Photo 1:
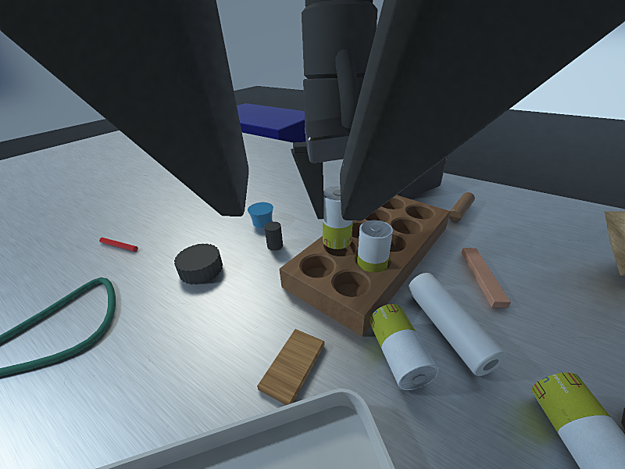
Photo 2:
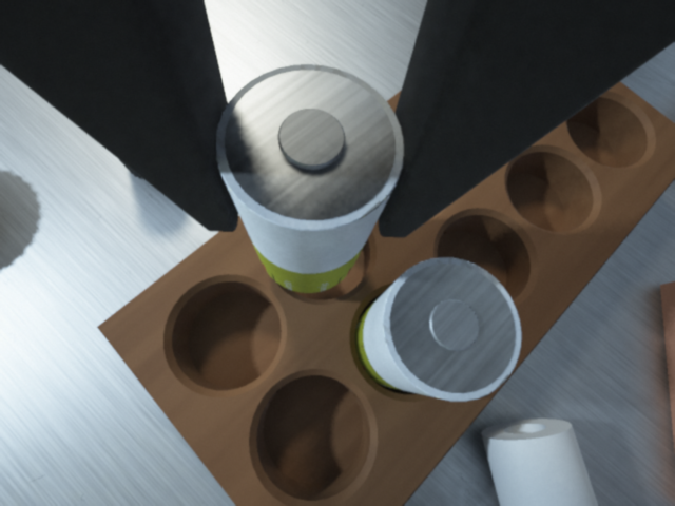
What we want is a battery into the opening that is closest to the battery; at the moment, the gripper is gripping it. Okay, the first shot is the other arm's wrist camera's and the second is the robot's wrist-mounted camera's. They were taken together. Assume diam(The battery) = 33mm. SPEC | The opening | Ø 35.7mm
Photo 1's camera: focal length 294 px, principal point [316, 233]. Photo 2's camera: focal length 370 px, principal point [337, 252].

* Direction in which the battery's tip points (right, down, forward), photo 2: [-0.08, 0.27, 0.96]
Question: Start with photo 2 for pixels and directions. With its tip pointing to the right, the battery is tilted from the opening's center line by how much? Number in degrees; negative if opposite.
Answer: -1
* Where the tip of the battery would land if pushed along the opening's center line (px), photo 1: [336, 246]
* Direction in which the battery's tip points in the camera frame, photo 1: [0.01, 0.80, 0.59]
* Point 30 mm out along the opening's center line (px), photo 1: [341, 224]
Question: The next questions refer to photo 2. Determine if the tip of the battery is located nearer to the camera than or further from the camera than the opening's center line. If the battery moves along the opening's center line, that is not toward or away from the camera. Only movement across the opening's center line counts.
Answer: Nearer
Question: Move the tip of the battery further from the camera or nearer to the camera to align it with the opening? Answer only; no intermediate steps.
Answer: Further
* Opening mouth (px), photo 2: [321, 249]
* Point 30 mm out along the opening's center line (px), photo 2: [325, 216]
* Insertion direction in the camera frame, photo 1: [0.02, 0.82, 0.57]
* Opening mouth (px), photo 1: [340, 245]
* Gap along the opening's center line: 9.3 mm
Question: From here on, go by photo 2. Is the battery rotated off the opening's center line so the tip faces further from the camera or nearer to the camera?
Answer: Further
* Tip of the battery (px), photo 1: [336, 240]
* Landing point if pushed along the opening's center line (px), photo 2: [308, 252]
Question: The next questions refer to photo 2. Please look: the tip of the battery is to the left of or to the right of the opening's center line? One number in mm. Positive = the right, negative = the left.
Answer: -4.6
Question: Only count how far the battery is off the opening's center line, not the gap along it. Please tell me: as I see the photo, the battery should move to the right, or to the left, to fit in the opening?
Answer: To the right
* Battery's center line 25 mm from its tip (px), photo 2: [309, 216]
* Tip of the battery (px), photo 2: [308, 244]
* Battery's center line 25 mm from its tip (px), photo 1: [337, 222]
